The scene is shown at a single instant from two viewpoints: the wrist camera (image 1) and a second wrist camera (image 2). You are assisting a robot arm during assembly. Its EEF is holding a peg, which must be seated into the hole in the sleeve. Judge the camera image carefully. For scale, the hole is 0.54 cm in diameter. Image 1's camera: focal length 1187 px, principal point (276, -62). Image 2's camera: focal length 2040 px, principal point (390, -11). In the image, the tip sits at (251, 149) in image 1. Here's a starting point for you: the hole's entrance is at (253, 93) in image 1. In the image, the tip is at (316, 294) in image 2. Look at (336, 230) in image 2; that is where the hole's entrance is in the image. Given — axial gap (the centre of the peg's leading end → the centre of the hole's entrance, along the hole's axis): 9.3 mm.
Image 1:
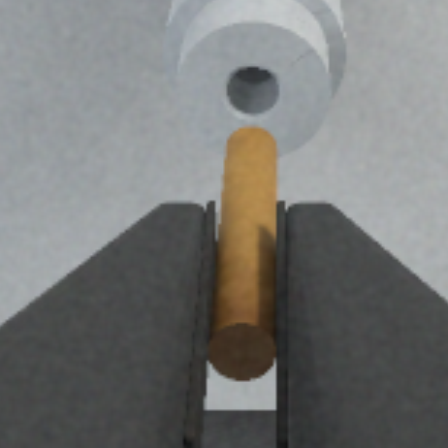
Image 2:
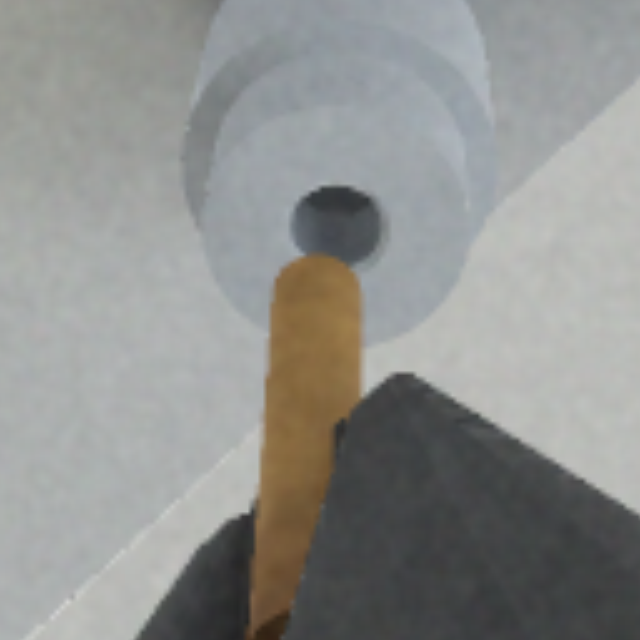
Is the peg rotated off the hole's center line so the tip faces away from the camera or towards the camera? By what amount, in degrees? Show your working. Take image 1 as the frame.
If it were straight, the peg would be seen about 30° from end-on
It's seen about 28° from end-on
Its back end leans 30 - 28 = 2° towards the camera, so its tip points away from the camera
Answer: 2° away
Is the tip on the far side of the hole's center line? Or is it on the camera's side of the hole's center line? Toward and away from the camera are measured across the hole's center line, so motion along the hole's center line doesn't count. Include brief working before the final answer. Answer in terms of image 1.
Image 1: tip at (251, 149), hole at (253, 93)
Image 2: tip at (316, 294), hole at (336, 230)
Let g be the gap along the axis, d the offset away from image 1's camera, and s the offset to the right in image 1
s ≈ 0.0 mm
In image 1 it looks 5.2 mm out along the axis: 0.46 g + 0.89 d = 5.2
In image 2 it looks 3.5 mm out along the axis: 0.44 g - 0.62 d + 0.65 s = 3.5
Solving: g = 9.4 mm, d = 1.0 mm
Answer: far side
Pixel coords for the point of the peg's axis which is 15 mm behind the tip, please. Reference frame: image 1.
(247, 237)
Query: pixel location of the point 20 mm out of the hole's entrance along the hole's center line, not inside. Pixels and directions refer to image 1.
(248, 201)
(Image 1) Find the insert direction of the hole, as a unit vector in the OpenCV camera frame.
[0.00, -0.34, 0.94]
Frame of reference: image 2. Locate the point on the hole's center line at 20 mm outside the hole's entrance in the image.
(325, 414)
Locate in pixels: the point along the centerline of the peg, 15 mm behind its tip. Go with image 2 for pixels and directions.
(312, 452)
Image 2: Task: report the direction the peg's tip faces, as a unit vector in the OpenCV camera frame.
[-0.02, -0.35, 0.94]
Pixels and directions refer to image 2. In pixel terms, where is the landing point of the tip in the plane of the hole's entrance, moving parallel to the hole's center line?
(322, 218)
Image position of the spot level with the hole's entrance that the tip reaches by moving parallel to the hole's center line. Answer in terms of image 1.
(253, 103)
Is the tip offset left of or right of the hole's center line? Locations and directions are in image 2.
left
